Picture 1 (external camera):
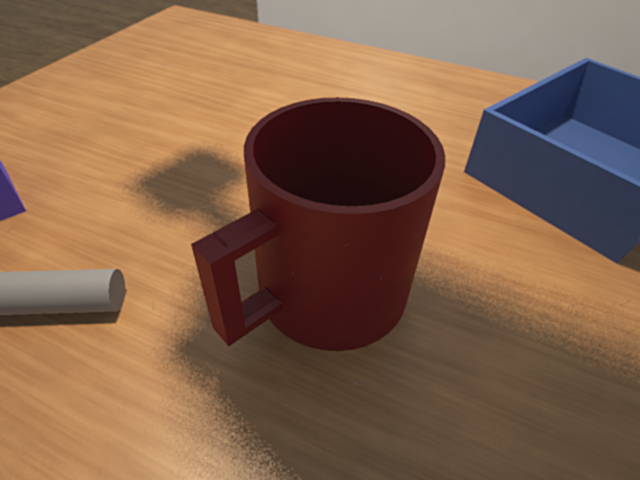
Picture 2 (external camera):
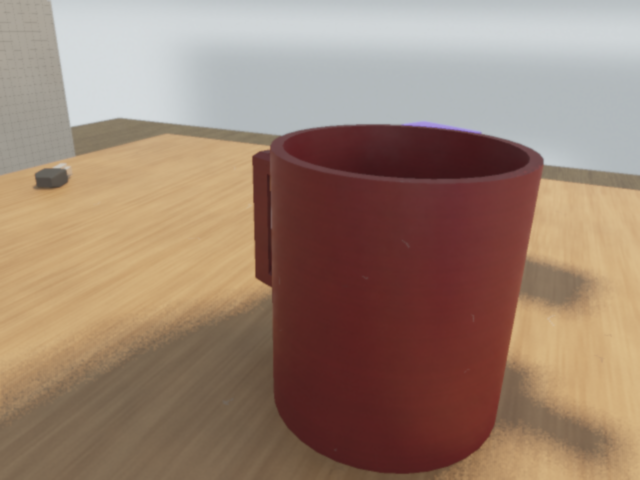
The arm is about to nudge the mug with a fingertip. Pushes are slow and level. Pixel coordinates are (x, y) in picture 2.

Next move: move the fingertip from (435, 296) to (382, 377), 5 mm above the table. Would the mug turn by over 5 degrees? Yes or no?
Yes
